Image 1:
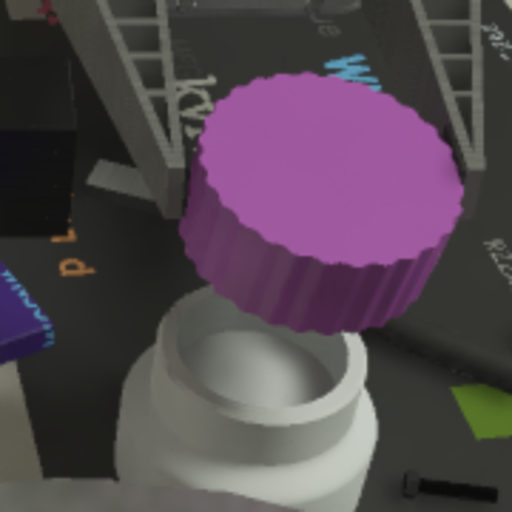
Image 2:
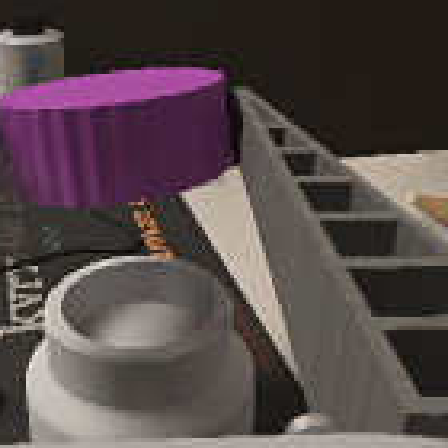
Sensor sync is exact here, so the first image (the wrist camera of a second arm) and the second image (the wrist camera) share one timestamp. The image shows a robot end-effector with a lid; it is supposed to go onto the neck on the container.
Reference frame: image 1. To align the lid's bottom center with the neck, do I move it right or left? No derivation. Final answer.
left
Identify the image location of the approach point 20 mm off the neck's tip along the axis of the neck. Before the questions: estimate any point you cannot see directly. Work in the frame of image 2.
[135, 230]
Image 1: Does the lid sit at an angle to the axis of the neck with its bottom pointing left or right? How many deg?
left, 6°
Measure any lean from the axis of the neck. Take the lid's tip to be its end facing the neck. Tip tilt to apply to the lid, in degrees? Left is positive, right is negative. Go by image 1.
-6°
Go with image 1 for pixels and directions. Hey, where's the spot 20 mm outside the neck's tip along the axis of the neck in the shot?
[276, 278]
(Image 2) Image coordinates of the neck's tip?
[138, 300]
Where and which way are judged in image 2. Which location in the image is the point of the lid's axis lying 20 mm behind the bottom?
[110, 89]
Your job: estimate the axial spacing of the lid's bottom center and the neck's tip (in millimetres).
34.4 mm
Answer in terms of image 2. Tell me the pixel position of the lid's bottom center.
[121, 171]
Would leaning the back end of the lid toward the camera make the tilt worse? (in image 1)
Yes
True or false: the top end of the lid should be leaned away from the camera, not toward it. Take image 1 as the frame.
True
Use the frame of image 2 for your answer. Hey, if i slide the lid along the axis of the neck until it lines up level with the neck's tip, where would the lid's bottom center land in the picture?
[126, 294]
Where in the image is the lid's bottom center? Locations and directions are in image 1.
[303, 235]
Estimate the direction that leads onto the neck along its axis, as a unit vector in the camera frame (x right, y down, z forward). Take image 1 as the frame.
[-0.04, 0.70, 0.71]
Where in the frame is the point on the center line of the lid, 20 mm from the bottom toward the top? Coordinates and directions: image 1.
[330, 167]
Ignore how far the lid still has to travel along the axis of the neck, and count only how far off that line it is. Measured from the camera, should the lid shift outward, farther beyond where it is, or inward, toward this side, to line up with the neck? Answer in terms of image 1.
Outward
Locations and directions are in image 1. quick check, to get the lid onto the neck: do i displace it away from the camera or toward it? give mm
away from the camera, 1.9 mm
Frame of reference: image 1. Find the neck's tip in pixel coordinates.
[262, 346]
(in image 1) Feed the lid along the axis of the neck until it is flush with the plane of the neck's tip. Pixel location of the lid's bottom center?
[276, 354]
